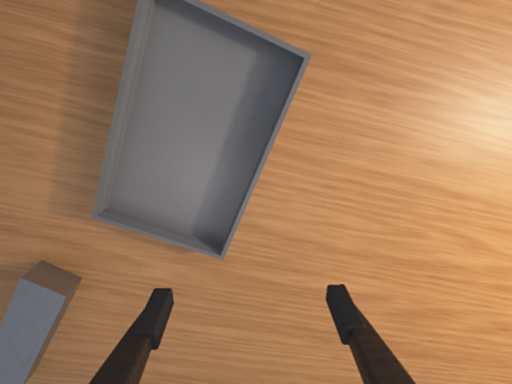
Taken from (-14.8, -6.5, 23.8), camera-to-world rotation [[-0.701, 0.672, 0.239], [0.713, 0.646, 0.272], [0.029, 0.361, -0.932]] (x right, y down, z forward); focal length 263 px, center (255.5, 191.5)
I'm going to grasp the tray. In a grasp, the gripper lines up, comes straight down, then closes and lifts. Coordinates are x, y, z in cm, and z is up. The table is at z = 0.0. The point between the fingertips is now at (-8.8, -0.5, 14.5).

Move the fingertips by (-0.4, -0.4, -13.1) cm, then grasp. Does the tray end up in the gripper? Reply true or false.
true
